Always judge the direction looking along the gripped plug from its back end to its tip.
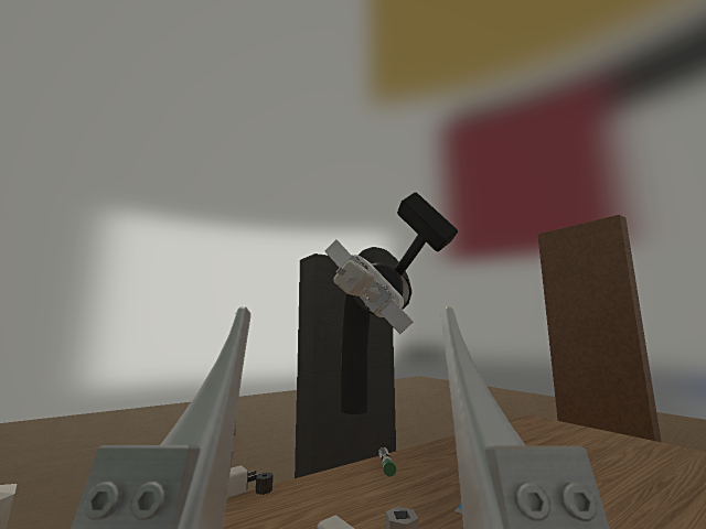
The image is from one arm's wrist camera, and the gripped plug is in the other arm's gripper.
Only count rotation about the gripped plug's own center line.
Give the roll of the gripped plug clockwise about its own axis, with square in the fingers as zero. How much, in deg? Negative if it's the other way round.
7
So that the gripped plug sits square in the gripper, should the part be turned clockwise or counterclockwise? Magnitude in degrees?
Counterclockwise, 7°
